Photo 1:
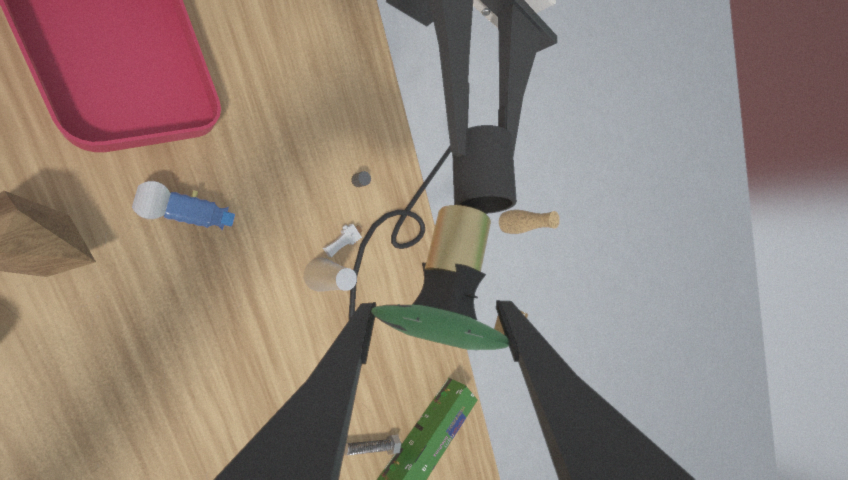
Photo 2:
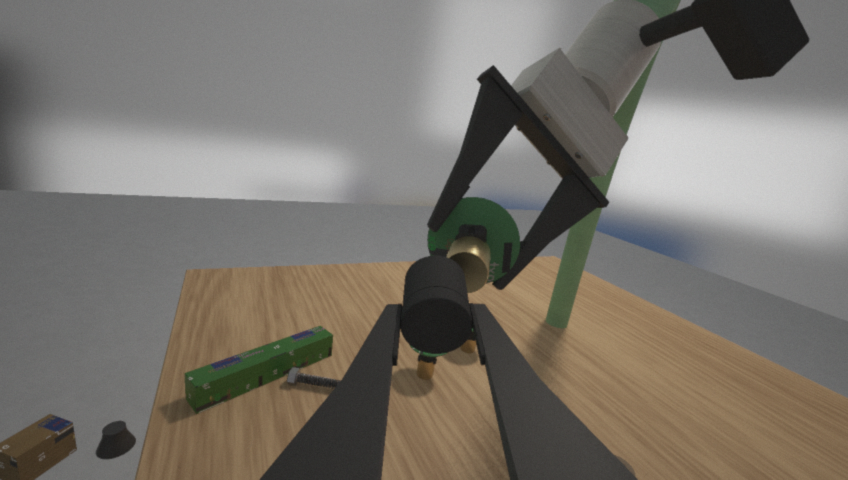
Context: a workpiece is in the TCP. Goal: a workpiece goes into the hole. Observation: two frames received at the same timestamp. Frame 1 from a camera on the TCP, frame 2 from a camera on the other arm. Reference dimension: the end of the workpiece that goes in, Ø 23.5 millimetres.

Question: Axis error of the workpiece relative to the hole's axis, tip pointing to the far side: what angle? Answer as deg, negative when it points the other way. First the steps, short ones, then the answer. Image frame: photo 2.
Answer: Tip at (465, 273)
50 mm back along its center line: (472, 242)
If it were straight, that would be at (457, 229)
The difference has a component of 12.9 px to the far side
At about 1.43 px/mm, that's 12.9 / 1.43 = 9.0 mm
Its back end leans asin(9.0 / 50) = 10° that way, so its tip points to the near side
So: -10
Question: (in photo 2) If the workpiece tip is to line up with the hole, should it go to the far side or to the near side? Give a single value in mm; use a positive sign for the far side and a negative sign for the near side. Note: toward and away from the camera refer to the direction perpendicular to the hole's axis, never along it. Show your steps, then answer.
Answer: Photo 2: tip at (465, 273), hole at (434, 281)
Photo 1: tip at (464, 215), hole at (485, 205)
Let g be the gap along the axis, d the offset away from photo 2's camera, and s the offset to the right in photo 2
s ≈ 15.1 mm
In photo 2 it looks 3.7 mm out along the axis: 0.55 g - 0.83 d + 0.06 s = 3.7
In photo 1 it looks 3.7 mm out along the axis: 0.95 g + 0.15 d - 0.27 s = 3.7
Solving: g = 7.9 mm, d = 1.9 mm
So: -1.9
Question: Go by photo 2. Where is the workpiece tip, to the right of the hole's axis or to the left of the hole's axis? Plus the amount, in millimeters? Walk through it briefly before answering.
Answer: Tip at (465, 273), hole at (434, 281)
Gap along the axis ≈ 7.8 mm
Pushed straight in, it lands at (466, 281)
Its miss has a component of 31.3 px right
Scale that way ≈ 2.07 px/mm
Offset = 31.3 / 2.07 = 15.1 mm
So: Right, 15.1 mm
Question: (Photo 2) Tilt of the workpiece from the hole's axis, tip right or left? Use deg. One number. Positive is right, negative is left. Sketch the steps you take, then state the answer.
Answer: Tip at (465, 273)
50 mm back along its center line: (472, 242)
If it were straight, that would be at (457, 229)
The difference has a component of 13.8 px right
At about 1.62 px/mm, that's 13.8 / 1.62 = 8.5 mm
Its back end leans asin(8.5 / 50) = 10° that way, so its tip points left
So: -10
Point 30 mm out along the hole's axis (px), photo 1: (488, 268)
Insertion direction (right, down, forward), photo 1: [-0.02, -0.97, 0.22]
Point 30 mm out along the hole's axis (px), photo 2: (433, 251)
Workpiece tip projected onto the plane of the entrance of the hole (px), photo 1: (464, 198)
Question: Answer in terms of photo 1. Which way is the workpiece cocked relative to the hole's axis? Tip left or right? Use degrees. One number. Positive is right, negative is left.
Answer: +14
